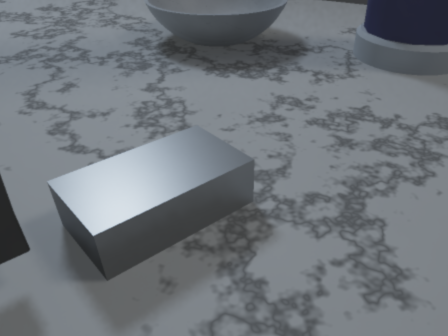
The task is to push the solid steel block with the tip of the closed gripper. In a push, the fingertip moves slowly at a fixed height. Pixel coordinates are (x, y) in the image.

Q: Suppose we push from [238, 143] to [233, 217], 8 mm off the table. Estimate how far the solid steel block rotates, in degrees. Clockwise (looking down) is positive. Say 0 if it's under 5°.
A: 32
